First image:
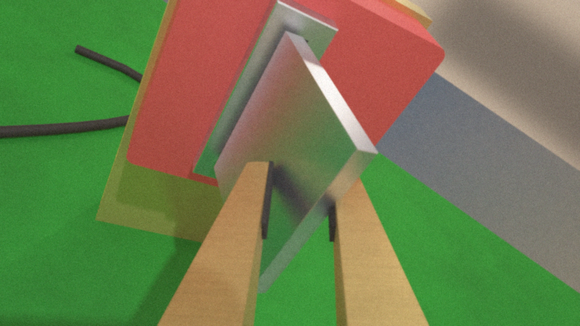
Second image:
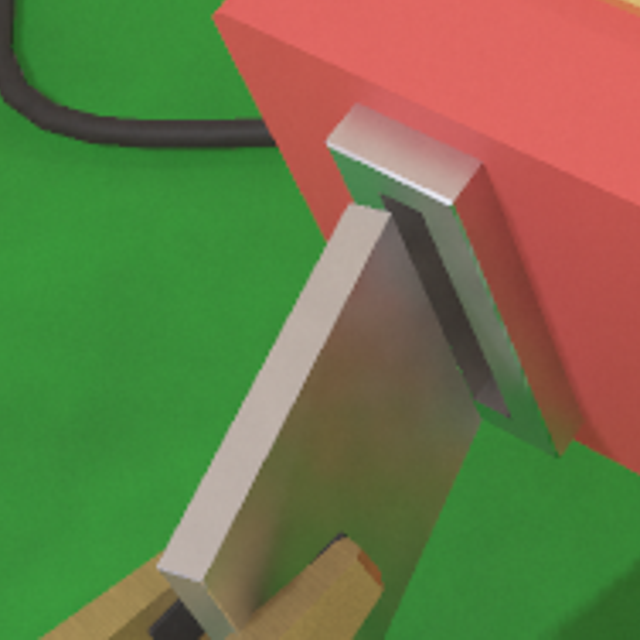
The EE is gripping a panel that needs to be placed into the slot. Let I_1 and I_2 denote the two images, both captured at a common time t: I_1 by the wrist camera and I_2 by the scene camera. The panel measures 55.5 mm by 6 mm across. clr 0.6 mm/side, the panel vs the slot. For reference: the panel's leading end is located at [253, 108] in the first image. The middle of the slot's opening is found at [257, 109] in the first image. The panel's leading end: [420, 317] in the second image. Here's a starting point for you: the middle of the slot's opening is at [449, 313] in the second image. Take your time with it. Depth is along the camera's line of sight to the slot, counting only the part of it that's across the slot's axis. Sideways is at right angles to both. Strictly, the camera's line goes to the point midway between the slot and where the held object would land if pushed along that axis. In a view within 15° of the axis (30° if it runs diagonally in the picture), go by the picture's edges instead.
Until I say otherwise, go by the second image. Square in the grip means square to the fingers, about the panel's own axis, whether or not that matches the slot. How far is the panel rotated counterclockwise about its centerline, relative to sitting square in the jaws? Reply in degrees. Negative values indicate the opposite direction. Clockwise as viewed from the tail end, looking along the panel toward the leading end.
-28.9
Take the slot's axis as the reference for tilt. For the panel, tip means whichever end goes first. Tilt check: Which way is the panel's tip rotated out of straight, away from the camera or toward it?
The tip is rotated 6.3° away from the camera.
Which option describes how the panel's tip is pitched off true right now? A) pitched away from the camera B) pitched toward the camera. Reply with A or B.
A
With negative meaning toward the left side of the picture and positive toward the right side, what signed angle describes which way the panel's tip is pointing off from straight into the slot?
-10.0°
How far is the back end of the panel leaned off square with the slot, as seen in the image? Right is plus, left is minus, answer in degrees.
10.0°
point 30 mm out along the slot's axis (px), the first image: [264, 169]
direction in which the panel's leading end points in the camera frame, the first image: [-0.31, -0.69, 0.66]
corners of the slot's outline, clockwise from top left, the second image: [377, 191], [421, 212], [513, 420], [474, 399]
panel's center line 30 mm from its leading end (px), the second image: [322, 519]
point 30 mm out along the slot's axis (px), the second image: [315, 498]
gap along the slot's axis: 3.0 mm
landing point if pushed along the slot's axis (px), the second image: [433, 300]
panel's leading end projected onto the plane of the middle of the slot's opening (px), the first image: [253, 103]
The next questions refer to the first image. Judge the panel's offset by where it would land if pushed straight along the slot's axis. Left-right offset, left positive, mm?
1.2 mm
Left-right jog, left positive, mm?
-1.2 mm
